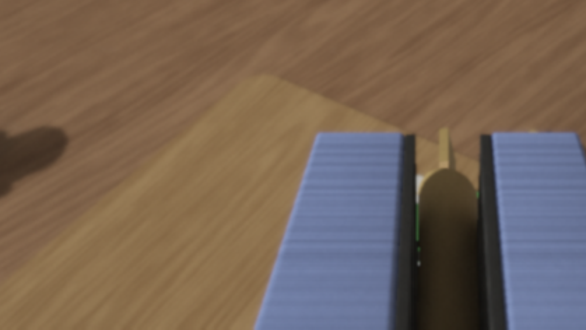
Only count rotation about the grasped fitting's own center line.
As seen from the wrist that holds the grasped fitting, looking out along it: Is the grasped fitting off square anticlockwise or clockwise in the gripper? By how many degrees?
11.0 deg anticlockwise

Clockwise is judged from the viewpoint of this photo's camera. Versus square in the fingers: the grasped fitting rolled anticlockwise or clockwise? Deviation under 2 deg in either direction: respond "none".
Anticlockwise

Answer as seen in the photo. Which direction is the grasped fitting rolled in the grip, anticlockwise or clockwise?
Anticlockwise
